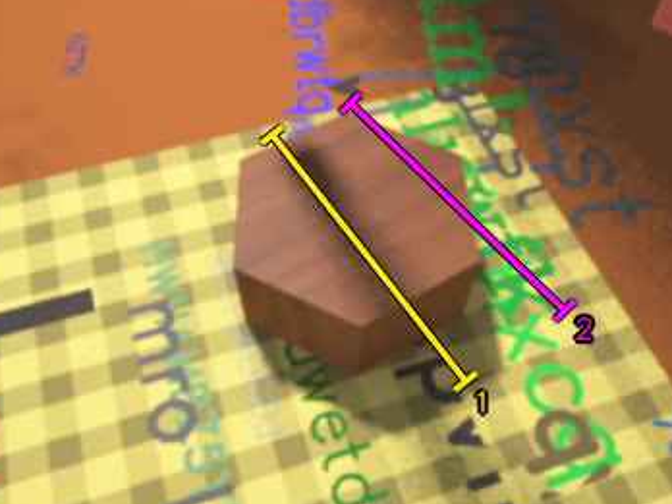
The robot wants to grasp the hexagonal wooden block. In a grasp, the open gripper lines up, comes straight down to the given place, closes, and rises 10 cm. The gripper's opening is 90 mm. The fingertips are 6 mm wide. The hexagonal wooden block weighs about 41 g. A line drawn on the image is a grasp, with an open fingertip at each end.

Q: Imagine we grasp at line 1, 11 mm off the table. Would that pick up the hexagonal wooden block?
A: Yes.
